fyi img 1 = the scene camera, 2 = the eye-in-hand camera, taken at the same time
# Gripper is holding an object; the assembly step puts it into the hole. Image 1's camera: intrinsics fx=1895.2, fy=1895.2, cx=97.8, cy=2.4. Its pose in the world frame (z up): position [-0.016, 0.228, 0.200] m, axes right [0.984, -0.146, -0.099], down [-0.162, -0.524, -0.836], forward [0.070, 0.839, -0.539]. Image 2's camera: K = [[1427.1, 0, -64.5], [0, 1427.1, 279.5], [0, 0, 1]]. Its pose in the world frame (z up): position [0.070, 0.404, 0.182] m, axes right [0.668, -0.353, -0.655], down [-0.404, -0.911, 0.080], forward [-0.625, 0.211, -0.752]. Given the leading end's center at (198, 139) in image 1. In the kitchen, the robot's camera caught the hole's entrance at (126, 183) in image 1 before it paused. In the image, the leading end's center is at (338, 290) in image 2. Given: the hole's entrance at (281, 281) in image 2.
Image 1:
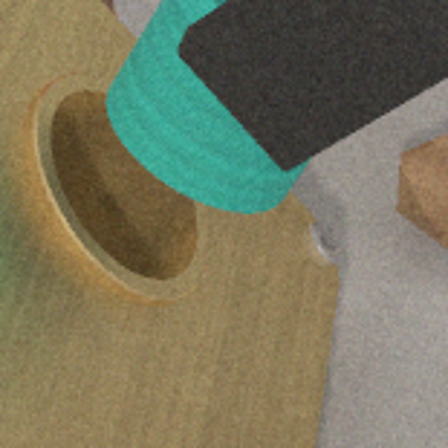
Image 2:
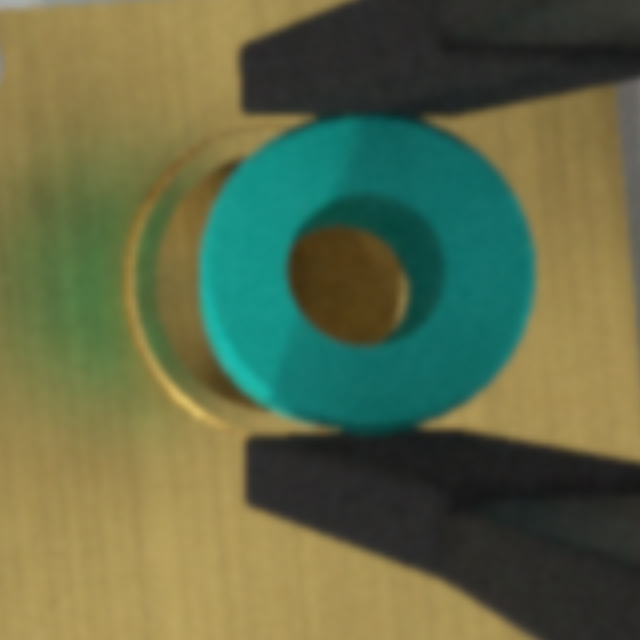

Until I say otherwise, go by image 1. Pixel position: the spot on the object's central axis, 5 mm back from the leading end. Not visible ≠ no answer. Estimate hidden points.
(217, 110)
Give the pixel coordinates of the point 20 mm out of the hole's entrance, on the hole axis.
(240, 112)
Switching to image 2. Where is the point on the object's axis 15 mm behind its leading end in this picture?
(355, 277)
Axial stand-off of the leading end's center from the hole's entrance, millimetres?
13 mm
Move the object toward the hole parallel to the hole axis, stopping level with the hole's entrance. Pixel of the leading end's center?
(279, 290)
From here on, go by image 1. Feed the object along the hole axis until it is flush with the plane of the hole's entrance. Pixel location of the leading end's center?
(123, 185)
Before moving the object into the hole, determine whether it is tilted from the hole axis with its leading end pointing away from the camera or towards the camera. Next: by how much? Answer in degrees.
3° away
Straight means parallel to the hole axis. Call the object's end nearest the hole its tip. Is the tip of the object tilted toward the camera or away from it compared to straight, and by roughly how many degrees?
Away from the camera, 3°
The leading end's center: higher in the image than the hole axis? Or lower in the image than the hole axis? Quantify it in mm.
0 mm
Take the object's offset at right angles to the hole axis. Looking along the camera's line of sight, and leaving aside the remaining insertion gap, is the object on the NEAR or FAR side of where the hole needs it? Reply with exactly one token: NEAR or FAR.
NEAR
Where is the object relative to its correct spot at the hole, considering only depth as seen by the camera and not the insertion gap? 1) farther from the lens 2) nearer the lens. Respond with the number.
2
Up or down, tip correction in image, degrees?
Up 22°
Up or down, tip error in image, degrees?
Down 22°
